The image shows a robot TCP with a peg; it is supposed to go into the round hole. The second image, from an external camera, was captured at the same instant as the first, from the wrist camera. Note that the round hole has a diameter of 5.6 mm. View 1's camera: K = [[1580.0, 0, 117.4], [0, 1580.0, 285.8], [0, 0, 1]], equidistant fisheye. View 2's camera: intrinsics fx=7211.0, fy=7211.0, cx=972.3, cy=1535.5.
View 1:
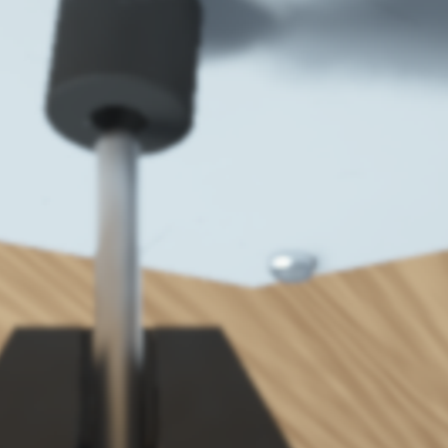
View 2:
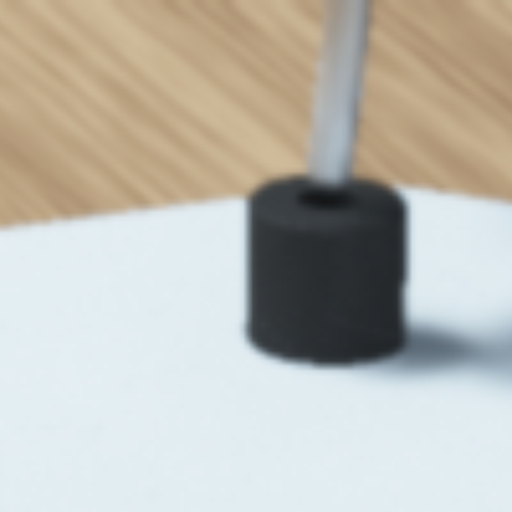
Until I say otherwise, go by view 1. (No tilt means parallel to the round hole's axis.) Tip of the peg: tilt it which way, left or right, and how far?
5° to the right
